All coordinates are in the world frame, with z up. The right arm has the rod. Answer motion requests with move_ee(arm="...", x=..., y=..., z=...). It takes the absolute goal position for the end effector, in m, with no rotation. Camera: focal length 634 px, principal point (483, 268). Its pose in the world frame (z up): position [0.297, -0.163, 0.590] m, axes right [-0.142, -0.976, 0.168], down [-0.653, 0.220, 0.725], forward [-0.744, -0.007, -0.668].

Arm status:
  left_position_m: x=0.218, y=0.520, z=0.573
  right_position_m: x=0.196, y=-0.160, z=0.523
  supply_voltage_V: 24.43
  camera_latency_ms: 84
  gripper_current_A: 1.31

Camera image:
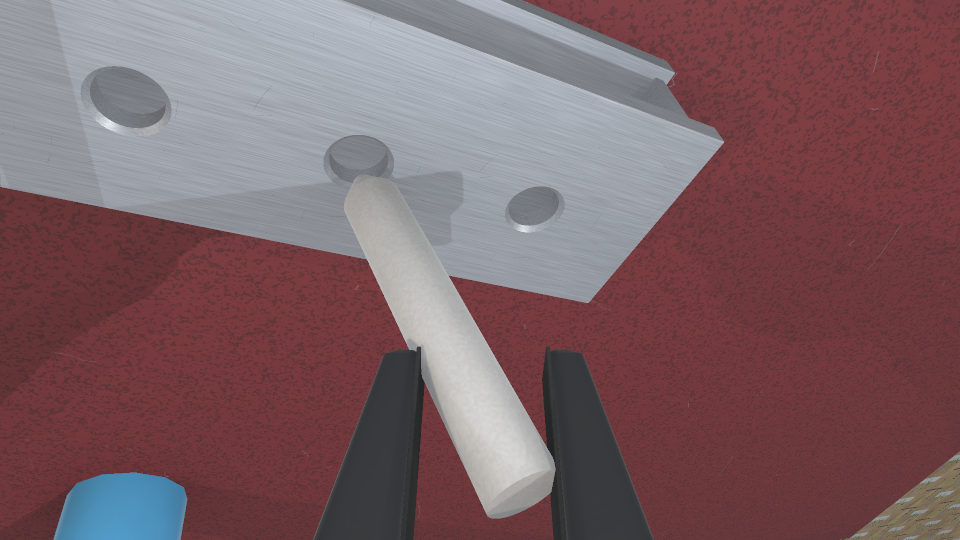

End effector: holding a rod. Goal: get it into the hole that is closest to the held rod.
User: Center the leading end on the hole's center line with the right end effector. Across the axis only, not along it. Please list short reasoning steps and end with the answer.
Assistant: Now at x=0.196, y=-0.160, z=0.523
Move by x=0.003, y=0.000, z=0.000
x: 0.196 + 0.003 = 0.199
y: -0.160 + 0.000 = -0.160
z: 0.523 + 0.000 = 0.523
Final answer: move_ee(arm="right", x=0.199, y=-0.160, z=0.523)
